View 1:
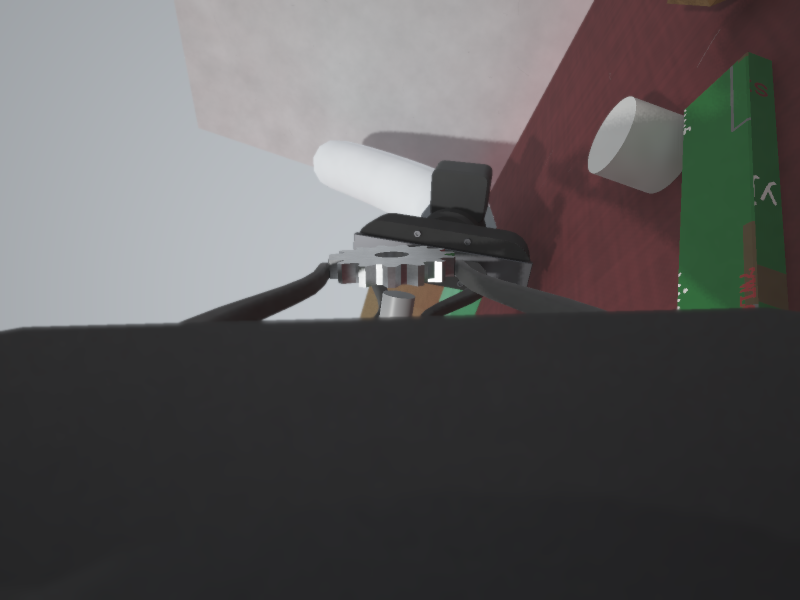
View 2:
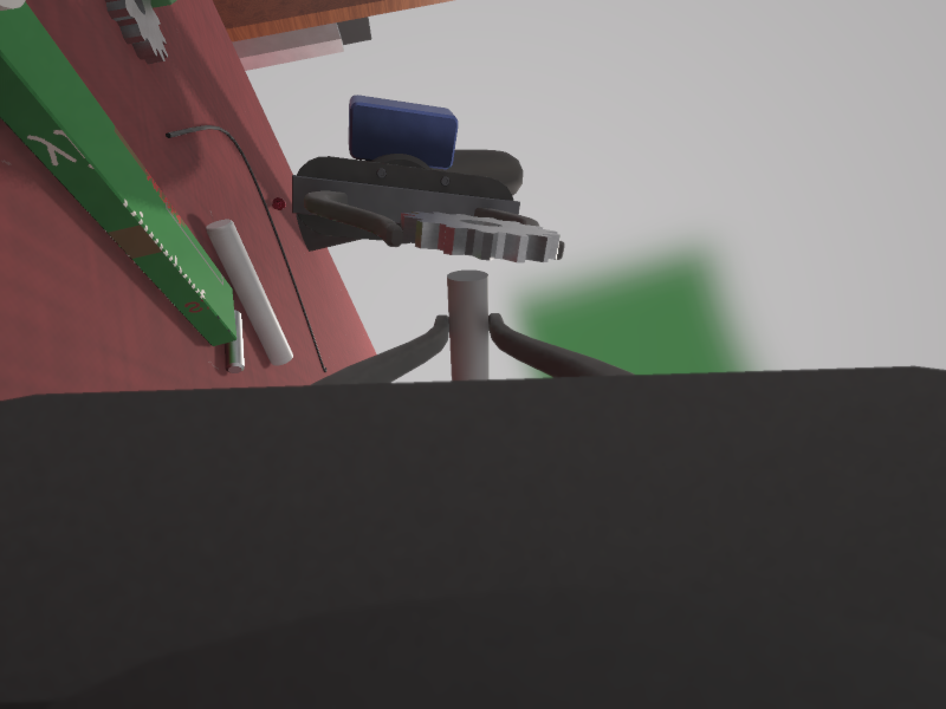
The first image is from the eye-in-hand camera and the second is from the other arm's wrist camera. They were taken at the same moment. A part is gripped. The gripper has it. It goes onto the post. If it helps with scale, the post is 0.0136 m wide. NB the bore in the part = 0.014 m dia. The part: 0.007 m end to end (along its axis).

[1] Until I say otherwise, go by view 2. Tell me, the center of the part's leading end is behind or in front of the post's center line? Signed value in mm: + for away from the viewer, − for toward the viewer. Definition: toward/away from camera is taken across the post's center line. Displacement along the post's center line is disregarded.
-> +2.4
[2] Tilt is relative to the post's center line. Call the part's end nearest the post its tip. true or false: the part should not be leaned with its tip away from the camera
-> false
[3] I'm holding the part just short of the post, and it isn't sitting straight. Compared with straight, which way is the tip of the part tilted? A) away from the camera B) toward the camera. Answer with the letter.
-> B
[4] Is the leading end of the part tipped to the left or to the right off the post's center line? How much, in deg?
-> Left, 8 deg
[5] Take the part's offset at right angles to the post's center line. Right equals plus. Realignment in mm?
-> -3.6 mm
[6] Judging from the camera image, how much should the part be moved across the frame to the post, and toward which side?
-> 3.6 mm toward the left
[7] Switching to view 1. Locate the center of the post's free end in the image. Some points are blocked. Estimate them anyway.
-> (399, 294)
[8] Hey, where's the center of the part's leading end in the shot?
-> (392, 272)
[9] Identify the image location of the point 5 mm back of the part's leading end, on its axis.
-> (391, 260)
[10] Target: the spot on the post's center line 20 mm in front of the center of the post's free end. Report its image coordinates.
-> (406, 246)
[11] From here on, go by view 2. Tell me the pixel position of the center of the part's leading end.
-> (478, 246)
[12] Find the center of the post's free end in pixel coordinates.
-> (467, 275)
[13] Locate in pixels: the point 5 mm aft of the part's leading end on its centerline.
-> (480, 230)
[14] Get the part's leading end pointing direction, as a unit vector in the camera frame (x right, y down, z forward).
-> [-0.12, 0.93, 0.34]
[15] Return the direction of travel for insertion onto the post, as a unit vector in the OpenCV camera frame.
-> [0.02, 0.90, 0.43]
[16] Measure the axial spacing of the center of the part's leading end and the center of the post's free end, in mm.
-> 8.8 mm
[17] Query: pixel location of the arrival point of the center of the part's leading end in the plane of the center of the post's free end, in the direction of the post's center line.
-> (478, 273)
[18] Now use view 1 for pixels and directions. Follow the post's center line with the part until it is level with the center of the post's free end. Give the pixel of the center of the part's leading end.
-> (389, 293)
